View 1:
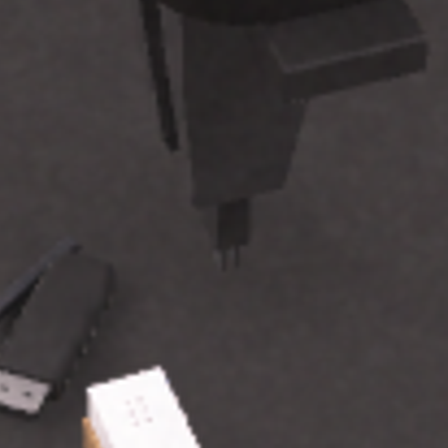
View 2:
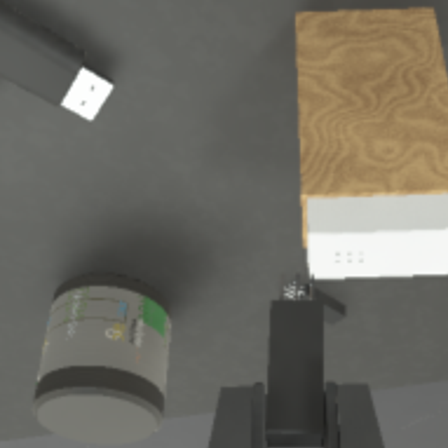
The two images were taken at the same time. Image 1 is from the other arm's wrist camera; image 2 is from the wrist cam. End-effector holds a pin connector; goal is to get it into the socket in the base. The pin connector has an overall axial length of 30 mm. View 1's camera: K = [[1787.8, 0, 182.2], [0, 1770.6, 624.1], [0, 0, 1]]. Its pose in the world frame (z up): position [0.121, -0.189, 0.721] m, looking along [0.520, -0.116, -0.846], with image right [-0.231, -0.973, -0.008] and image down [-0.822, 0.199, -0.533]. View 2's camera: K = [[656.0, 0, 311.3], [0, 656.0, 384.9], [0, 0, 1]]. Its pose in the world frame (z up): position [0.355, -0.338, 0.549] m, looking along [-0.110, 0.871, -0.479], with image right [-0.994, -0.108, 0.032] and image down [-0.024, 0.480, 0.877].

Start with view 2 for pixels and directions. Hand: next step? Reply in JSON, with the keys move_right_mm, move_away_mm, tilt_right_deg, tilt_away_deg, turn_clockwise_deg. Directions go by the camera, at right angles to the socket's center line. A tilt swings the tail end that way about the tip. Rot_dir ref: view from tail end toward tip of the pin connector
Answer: {"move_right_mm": 10.2, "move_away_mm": 22.1, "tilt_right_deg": 2, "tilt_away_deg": 0, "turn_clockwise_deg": -1}
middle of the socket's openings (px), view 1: (137, 411)
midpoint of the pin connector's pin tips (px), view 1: (225, 259)
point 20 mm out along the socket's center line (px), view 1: (134, 340)
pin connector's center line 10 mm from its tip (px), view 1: (225, 218)
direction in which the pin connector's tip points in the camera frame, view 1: [0.02, 0.56, 0.83]
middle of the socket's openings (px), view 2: (349, 257)
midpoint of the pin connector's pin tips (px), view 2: (297, 279)
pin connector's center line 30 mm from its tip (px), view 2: (295, 438)
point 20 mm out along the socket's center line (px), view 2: (355, 335)
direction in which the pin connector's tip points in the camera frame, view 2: [0.00, -0.88, 0.48]
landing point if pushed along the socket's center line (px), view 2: (295, 185)
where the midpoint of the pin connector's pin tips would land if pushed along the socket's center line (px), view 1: (223, 339)
